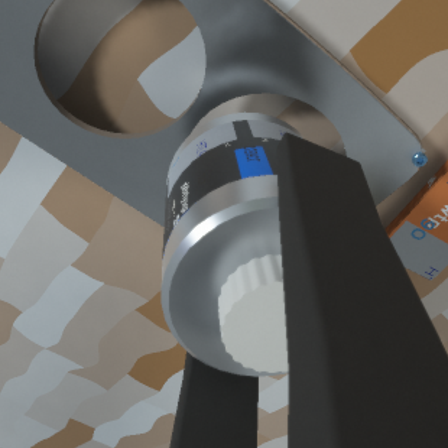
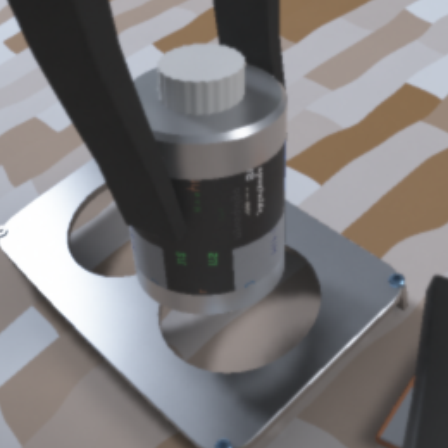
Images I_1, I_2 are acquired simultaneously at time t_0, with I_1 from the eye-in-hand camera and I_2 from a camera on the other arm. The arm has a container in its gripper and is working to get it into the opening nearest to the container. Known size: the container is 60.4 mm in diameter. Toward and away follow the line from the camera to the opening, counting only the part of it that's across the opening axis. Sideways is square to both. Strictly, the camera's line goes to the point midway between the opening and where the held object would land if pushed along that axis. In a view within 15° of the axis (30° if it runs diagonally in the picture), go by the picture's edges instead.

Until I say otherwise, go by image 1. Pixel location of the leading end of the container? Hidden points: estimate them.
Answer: (244, 184)

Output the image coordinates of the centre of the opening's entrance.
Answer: (265, 168)

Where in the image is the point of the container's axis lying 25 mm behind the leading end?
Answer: (251, 213)

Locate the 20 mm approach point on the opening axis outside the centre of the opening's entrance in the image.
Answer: (264, 195)

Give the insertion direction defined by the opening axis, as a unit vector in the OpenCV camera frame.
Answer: [0.00, -0.66, 0.75]

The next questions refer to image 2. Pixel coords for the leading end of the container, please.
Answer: (210, 265)

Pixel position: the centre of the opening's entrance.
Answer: (238, 301)

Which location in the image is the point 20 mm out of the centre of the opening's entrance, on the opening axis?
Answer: (227, 269)

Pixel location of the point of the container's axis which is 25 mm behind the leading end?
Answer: (206, 214)

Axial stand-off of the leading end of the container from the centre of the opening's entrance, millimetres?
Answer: 18 mm

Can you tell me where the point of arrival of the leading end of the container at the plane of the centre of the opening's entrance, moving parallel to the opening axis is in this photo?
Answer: (220, 294)

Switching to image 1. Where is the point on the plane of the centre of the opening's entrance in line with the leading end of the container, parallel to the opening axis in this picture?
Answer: (245, 160)

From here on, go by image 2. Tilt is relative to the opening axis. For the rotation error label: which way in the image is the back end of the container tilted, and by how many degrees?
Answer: Right, 11°

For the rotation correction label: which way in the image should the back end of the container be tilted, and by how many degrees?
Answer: Left, 11°

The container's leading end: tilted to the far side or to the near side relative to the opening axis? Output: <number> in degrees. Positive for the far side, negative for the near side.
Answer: -6

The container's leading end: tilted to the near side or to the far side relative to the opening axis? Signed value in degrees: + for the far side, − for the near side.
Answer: -6

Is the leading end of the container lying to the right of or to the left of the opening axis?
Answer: Left

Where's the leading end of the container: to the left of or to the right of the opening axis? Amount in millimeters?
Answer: 6 mm left

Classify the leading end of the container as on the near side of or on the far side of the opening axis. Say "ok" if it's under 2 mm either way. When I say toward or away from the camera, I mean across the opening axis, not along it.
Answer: Far side

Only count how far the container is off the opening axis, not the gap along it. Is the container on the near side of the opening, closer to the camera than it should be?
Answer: No
